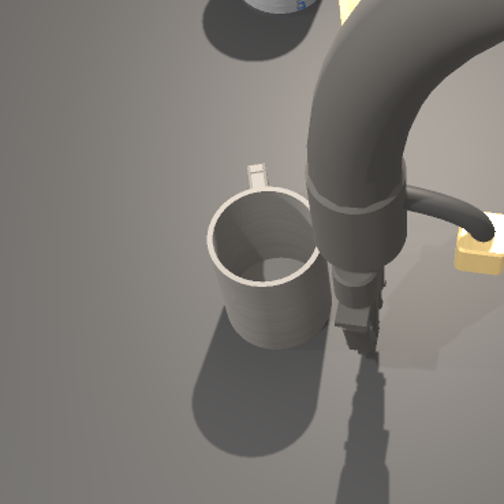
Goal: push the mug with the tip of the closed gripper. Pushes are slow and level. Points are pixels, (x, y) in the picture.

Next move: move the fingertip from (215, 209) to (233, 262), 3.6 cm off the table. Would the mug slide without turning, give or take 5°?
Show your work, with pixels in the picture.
In the picture, it goes mostly down.
The center of mass is at (272, 266).
The push's line passes left of the center of mass.
Pushing down, left of the center of mass, turns it counterclockwise.
Answer: No.
